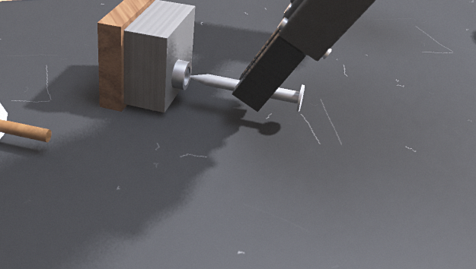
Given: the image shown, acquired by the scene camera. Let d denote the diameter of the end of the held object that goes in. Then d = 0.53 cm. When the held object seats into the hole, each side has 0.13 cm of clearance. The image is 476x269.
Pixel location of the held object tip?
[190, 76]

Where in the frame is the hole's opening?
[187, 75]

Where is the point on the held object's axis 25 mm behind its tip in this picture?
[243, 87]

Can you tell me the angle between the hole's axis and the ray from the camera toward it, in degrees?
76

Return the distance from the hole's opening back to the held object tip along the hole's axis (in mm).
1.4

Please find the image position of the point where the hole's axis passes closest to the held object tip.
[190, 76]

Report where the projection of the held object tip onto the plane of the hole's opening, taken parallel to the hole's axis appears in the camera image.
[187, 76]
